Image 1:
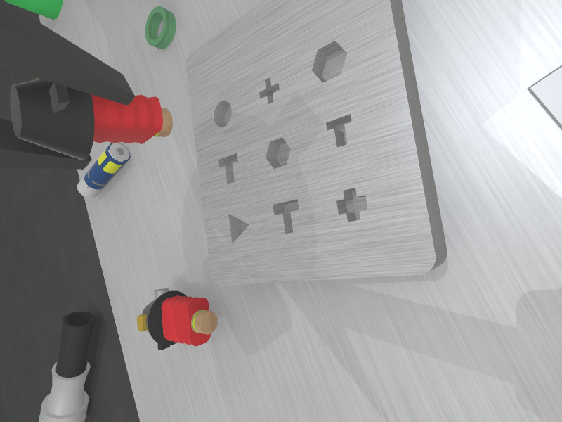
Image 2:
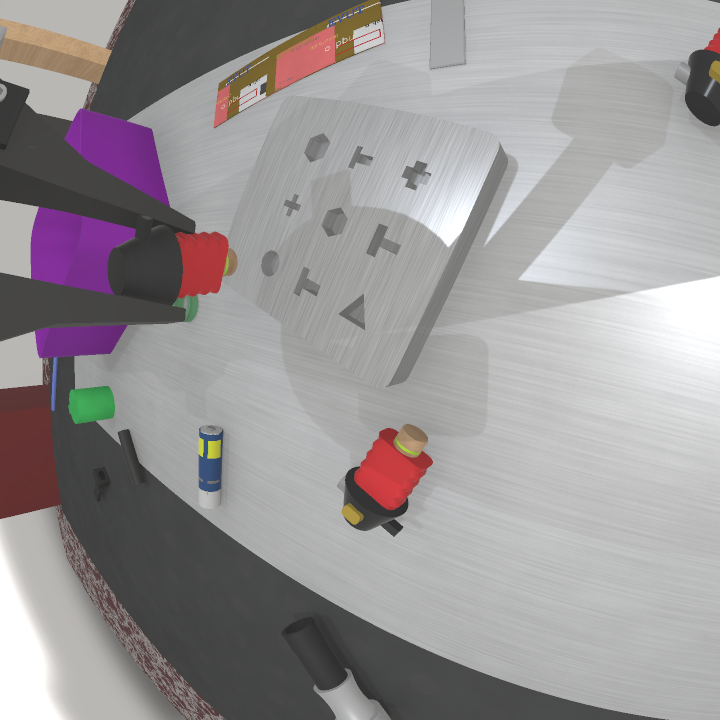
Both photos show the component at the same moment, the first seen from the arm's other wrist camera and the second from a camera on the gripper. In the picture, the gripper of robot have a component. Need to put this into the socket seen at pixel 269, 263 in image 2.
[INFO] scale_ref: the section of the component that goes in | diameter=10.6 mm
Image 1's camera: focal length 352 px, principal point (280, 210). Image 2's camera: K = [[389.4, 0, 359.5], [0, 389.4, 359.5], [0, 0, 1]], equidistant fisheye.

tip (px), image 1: (165, 122)
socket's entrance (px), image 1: (222, 113)
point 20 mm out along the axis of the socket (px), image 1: (184, 103)
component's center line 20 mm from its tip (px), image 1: (110, 118)
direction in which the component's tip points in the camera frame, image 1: [0.70, -0.11, 0.70]
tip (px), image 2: (229, 261)
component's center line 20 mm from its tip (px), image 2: (184, 264)
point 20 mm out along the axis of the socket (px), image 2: (235, 257)
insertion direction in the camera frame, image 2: [0.53, -0.06, 0.84]
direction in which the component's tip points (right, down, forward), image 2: [0.52, -0.22, 0.82]
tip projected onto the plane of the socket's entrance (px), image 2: (284, 270)
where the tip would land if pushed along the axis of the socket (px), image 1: (225, 135)

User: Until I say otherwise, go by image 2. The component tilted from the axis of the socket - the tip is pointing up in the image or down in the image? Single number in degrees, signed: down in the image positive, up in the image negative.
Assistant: -9

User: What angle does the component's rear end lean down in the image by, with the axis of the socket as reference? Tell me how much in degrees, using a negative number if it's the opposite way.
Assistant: 9

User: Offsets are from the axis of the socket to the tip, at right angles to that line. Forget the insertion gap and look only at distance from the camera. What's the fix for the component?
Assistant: Move it away from the camera.

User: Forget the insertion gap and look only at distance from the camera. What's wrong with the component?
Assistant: Too close to the camera.

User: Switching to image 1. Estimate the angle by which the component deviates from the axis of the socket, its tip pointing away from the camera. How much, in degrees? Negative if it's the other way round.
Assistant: -5
